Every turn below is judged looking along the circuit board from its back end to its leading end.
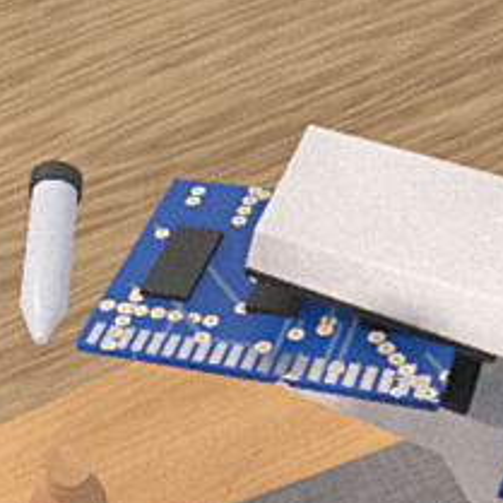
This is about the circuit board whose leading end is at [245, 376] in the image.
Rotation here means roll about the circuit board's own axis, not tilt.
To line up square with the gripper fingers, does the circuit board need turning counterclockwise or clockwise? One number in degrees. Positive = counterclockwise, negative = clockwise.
15.5
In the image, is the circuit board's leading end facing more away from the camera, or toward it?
Toward
